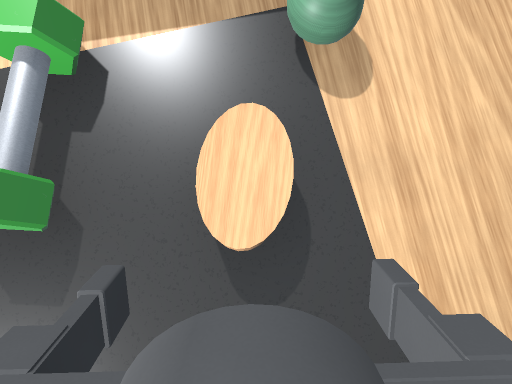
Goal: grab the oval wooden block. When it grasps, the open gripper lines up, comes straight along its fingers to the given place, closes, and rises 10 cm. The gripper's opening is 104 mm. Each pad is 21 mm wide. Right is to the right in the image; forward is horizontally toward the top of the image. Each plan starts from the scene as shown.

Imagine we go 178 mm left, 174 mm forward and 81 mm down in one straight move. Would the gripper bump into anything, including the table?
No.

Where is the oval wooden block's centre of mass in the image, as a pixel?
(245, 180)

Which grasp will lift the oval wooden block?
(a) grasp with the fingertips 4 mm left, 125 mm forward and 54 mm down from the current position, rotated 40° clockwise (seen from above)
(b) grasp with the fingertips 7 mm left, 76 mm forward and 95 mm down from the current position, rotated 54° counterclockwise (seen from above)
(b)

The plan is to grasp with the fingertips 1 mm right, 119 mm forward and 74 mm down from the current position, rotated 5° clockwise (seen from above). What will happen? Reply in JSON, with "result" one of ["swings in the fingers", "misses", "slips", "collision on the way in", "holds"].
{"result": "slips"}

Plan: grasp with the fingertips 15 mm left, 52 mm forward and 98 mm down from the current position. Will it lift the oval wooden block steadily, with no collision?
Yes
